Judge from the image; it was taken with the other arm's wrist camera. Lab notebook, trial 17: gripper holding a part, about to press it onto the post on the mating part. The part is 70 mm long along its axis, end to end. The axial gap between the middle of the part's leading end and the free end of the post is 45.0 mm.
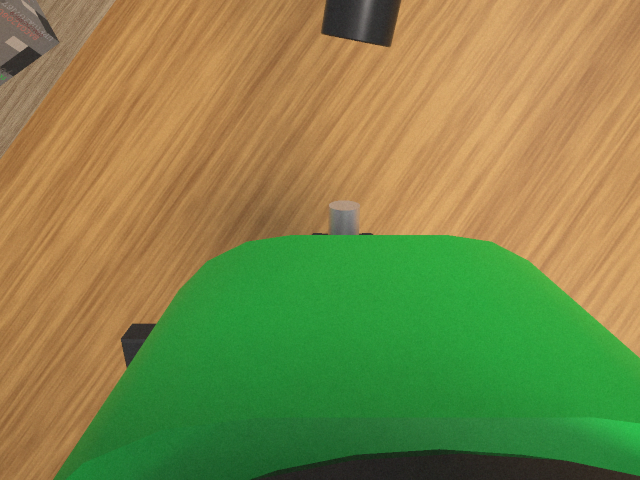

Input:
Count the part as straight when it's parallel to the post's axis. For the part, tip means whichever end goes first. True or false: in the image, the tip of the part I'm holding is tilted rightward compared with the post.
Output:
False
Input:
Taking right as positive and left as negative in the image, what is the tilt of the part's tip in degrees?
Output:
-10°
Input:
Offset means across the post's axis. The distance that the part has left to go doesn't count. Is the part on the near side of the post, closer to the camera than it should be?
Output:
No
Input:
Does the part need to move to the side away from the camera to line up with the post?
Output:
No
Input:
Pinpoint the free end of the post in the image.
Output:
[344, 205]
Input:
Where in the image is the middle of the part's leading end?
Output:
[355, 40]
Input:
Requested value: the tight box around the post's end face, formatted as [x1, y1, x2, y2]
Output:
[328, 200, 360, 210]
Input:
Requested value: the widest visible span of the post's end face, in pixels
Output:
31 px
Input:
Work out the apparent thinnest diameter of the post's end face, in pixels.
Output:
10 px
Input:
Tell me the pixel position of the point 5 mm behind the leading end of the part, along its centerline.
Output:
[359, 20]
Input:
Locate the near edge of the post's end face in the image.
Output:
[344, 210]
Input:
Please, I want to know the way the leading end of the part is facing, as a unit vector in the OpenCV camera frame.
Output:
[-0.17, 0.89, 0.43]
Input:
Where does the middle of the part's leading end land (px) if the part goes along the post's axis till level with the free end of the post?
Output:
[351, 200]
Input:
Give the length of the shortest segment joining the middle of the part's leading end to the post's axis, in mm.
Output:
5 mm
